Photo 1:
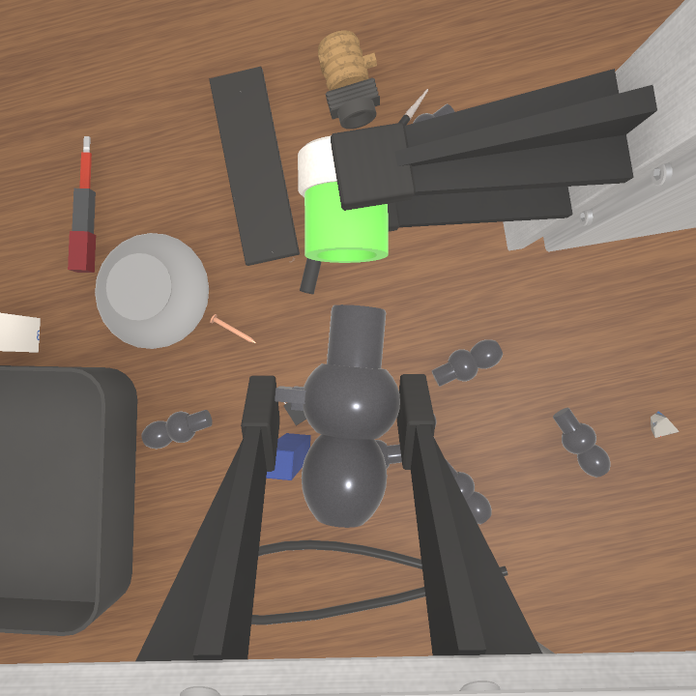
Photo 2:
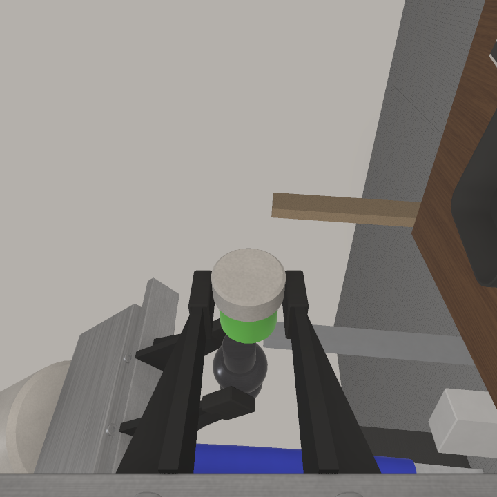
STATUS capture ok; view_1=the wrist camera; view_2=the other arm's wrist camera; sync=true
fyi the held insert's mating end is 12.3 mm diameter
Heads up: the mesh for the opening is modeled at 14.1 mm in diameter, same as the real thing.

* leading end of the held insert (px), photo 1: (359, 308)
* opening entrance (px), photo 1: (346, 255)
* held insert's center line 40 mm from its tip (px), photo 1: (343, 485)
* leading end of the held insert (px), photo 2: (239, 343)
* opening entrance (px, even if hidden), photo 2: (248, 318)
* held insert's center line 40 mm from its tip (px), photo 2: (240, 381)
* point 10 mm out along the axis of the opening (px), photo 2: (248, 333)
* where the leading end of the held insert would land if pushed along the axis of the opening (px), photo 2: (238, 324)
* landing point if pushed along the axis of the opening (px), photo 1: (358, 252)

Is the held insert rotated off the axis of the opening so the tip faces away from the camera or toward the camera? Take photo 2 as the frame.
toward

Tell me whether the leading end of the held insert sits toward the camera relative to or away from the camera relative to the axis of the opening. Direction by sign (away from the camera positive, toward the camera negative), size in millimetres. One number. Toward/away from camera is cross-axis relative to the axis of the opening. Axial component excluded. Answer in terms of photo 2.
-3

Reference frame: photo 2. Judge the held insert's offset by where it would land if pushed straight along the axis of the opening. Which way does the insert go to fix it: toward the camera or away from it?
Away from the camera, 3 mm.

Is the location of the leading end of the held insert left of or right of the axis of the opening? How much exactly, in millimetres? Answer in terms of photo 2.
left, 3 mm

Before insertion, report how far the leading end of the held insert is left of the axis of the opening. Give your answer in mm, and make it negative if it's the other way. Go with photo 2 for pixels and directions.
3

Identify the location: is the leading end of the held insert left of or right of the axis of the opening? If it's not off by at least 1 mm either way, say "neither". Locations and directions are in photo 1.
right

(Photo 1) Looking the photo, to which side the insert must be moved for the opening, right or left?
Left
